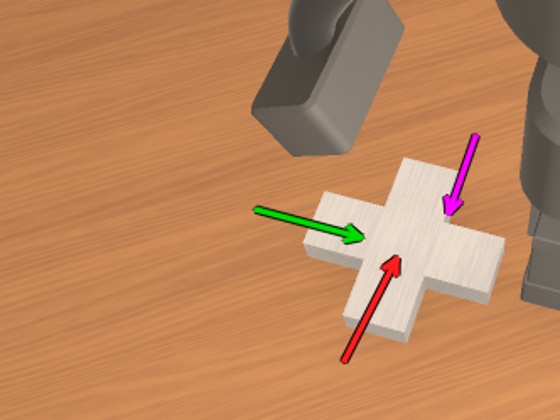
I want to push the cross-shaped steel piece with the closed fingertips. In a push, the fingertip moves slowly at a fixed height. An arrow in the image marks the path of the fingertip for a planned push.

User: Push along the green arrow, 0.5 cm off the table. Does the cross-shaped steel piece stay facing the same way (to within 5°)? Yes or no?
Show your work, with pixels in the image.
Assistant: The push goes from (256, 209) to (360, 237).
In the image, it goes mostly right.
The center of mass is at (405, 247).
The push's line passes through the center of mass.
Pushing right, through the center of mass, slides it with almost no turn.
Answer: Yes
